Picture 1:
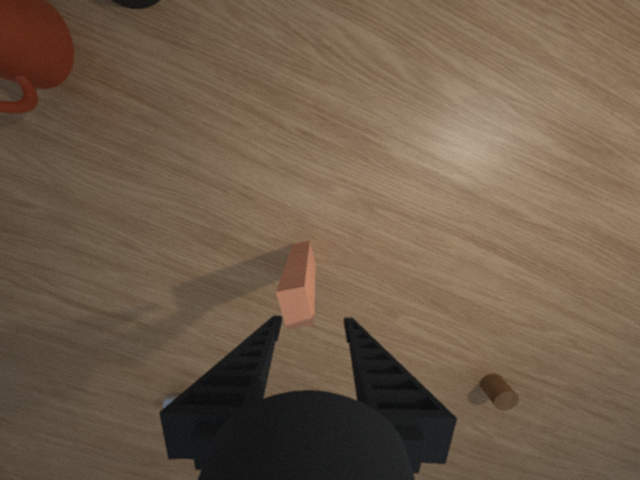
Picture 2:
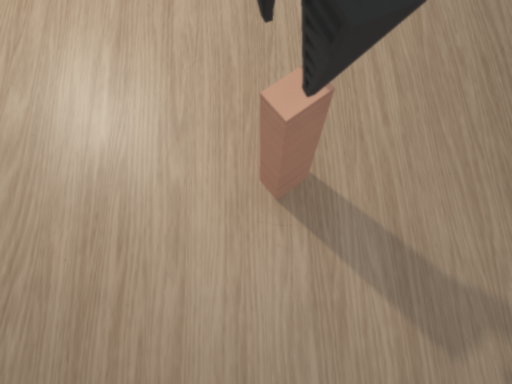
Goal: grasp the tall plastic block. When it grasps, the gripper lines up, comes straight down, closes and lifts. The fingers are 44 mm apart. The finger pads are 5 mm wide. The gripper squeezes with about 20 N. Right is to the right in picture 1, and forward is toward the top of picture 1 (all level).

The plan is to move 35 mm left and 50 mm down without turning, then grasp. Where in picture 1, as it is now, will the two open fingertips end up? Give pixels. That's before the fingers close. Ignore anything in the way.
[252, 286] and [300, 287]

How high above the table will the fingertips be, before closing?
92 mm

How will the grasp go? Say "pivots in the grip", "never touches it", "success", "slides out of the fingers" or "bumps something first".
bumps something first

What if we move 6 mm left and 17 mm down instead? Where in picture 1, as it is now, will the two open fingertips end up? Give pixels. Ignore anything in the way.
[278, 305] and [333, 307]

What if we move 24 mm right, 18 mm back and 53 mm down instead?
[316, 302] and [362, 303]
